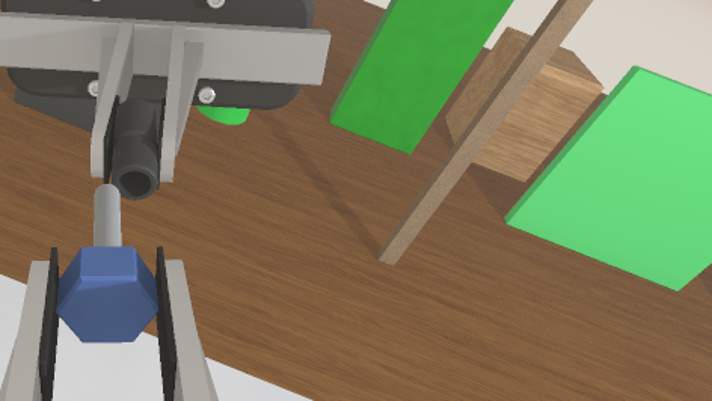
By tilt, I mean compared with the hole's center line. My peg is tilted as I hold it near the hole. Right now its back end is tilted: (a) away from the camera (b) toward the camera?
b
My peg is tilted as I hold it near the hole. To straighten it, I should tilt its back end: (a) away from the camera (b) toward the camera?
a
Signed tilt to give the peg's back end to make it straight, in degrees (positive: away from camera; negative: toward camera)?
+9°
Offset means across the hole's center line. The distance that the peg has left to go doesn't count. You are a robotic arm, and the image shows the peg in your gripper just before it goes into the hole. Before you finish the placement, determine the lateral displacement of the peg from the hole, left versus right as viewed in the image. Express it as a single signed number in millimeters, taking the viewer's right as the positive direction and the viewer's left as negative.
-5.0 mm
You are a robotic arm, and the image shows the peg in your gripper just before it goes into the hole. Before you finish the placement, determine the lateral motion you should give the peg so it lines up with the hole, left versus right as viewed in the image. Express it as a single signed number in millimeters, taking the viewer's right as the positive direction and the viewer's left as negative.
+5.0 mm
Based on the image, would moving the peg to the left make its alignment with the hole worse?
Yes
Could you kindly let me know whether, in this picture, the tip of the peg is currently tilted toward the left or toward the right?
The tip is tilted toward the left.
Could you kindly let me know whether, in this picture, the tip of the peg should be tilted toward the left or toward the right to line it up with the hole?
The tip should be tilted toward the right.
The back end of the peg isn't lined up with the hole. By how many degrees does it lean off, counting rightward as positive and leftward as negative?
+2°
